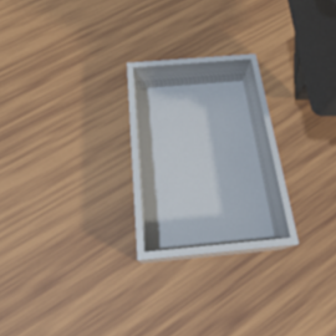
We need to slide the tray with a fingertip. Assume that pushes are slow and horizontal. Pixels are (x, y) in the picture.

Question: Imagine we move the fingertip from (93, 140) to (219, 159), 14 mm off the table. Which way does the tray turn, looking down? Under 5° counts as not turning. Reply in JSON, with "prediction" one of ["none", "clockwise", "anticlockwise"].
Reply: {"prediction": "none"}
